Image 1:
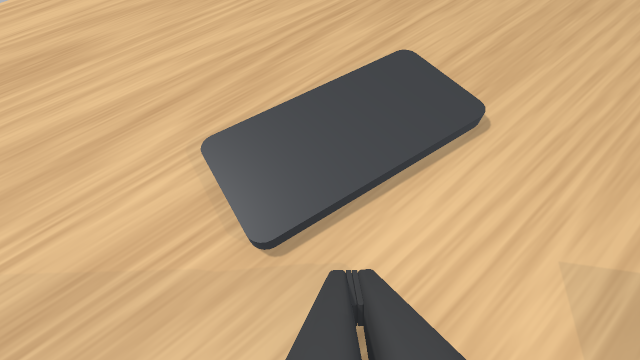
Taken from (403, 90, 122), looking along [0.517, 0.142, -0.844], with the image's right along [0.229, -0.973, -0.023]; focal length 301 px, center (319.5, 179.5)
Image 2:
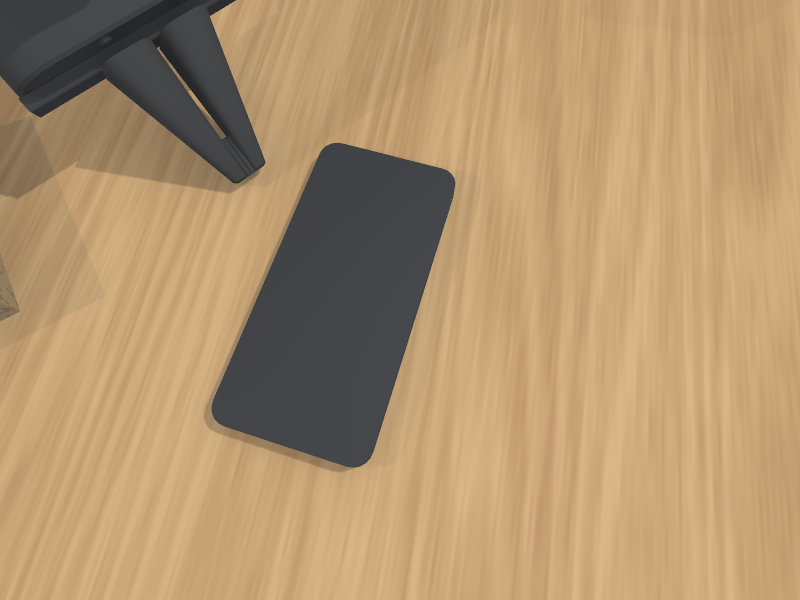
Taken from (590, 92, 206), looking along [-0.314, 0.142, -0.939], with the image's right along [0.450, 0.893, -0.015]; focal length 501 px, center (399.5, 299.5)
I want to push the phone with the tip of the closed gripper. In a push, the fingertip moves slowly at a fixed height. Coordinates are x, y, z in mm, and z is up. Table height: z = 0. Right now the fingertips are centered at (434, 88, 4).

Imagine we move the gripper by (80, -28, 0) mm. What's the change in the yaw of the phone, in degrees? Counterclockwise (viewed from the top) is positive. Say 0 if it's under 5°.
9

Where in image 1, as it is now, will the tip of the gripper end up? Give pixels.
(433, 135)

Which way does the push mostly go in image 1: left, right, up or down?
up

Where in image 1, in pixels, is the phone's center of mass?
(347, 131)
